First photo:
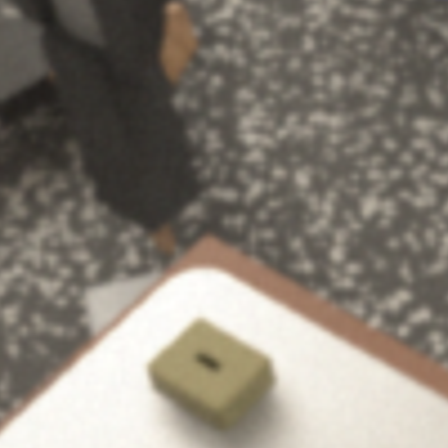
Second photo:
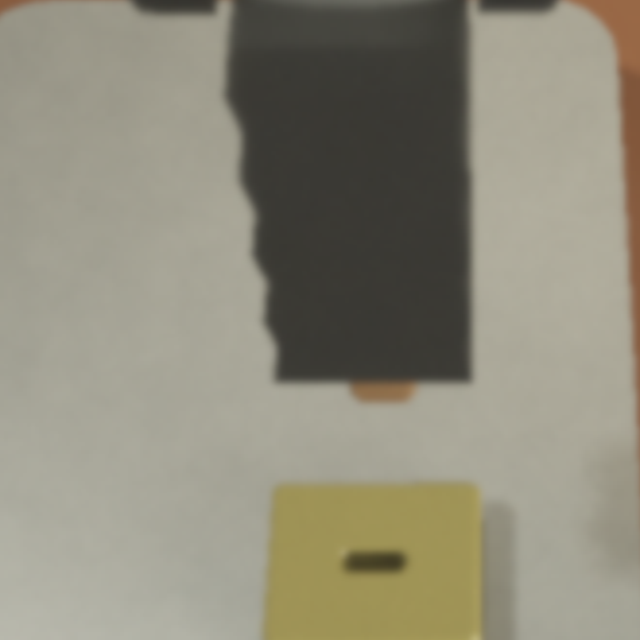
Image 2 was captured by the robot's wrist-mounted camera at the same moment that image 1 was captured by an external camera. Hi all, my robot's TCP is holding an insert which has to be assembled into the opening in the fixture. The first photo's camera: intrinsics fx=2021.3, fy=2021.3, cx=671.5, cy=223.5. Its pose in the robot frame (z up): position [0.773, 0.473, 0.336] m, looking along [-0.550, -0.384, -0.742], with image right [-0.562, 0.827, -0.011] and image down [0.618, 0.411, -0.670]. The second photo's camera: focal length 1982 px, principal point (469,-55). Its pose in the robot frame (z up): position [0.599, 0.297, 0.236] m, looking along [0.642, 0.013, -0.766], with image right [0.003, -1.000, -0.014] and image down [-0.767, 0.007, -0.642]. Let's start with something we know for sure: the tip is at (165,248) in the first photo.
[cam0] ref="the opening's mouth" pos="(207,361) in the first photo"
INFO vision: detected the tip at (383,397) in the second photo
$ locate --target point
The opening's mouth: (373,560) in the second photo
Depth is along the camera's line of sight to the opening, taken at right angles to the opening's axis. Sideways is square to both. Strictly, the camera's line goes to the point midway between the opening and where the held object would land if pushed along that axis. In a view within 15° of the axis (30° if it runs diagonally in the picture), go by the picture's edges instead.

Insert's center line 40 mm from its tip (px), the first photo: (99,42)
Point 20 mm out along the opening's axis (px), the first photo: (182,275)
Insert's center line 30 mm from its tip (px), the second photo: (360,122)
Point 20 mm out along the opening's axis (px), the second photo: (357,436)
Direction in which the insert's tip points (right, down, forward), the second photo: [0.01, 0.65, 0.76]
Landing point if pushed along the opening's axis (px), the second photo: (399,557)
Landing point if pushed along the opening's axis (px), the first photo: (197,356)
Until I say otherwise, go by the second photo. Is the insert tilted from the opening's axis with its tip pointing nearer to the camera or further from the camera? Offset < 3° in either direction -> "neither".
neither
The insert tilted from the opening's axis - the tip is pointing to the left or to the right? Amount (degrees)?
0°
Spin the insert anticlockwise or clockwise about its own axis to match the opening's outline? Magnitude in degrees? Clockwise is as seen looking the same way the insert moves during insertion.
0°
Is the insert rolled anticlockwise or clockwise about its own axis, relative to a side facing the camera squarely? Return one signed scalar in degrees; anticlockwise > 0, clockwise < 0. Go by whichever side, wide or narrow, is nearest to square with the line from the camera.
-6
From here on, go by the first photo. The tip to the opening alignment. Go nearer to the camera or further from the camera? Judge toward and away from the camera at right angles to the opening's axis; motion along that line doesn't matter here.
Nearer
